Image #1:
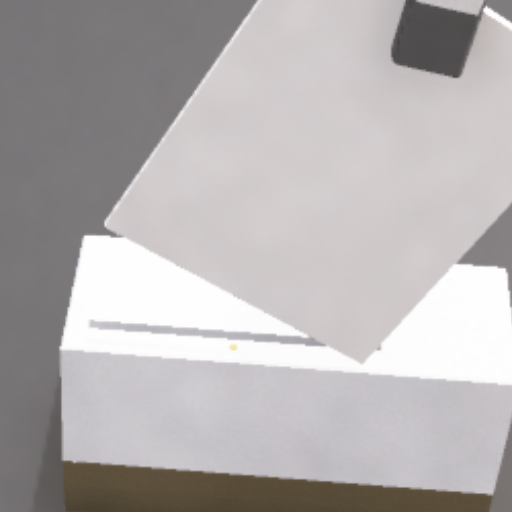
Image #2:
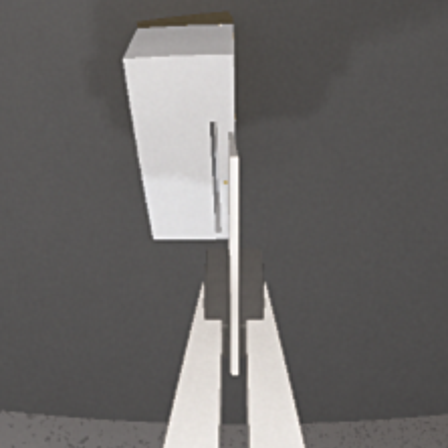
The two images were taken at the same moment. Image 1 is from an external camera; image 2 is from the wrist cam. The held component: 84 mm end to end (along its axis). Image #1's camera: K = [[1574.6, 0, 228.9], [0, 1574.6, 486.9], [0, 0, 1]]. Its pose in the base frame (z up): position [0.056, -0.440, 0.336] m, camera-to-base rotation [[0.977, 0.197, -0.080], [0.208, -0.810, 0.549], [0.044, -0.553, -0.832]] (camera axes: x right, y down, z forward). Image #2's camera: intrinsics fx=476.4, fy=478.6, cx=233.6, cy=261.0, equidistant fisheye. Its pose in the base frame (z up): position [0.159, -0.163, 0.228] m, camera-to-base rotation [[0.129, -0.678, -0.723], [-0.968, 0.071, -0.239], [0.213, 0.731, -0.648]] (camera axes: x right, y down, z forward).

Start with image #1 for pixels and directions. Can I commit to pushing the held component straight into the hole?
Not yet. Swing the held component's tail end 28° left, pivoting on its leading end. Shift the held component 7.1 mm away from the camera. Then guide it straight in.
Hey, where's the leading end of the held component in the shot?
(237, 295)
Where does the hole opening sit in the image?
(234, 335)
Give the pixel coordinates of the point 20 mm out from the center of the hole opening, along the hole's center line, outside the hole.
(239, 264)
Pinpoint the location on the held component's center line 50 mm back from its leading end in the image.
(368, 132)
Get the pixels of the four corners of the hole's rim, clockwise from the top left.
(88, 319), (381, 342), (381, 351), (86, 328)
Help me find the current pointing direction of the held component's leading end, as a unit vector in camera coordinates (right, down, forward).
[-0.52, 0.58, 0.63]
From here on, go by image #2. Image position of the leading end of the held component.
(230, 205)
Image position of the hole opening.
(216, 182)
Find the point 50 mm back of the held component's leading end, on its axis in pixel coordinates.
(232, 239)
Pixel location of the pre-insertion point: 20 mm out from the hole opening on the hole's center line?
(215, 210)
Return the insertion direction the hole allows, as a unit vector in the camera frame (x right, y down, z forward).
[0.00, -0.75, 0.66]
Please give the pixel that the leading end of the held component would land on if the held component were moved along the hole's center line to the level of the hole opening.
(230, 182)
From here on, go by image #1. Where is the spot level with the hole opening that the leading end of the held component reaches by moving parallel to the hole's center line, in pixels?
(232, 354)
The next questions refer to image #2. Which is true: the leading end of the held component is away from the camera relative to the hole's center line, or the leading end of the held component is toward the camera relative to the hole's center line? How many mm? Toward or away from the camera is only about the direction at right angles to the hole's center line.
toward, 0.3 mm
